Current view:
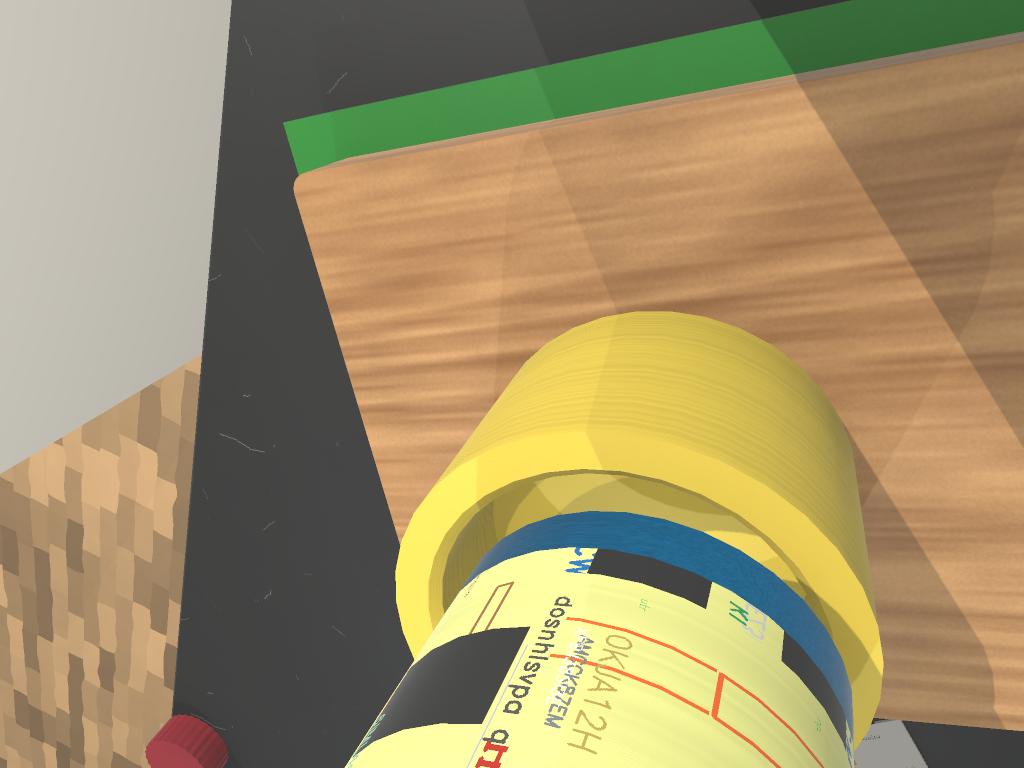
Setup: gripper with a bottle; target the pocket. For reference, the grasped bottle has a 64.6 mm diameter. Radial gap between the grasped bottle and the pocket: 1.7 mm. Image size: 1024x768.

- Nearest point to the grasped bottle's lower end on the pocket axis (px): (609, 672)
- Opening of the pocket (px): (616, 645)
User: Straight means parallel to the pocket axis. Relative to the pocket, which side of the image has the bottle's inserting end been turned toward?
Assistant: Right
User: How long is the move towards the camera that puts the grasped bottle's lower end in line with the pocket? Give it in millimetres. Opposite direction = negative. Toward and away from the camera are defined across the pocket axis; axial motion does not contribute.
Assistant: -2.9
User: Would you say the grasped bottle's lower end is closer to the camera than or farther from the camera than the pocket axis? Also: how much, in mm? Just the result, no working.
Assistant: Closer, 2.9 mm
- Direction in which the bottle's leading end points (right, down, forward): [0.36, -0.41, 0.84]
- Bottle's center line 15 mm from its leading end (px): (619, 741)
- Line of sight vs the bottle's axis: 46 degrees
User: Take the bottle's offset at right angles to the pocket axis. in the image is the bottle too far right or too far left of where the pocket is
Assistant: too far right
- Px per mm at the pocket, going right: 5.8
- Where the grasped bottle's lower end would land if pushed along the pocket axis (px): (647, 642)
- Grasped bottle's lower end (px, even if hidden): (641, 669)
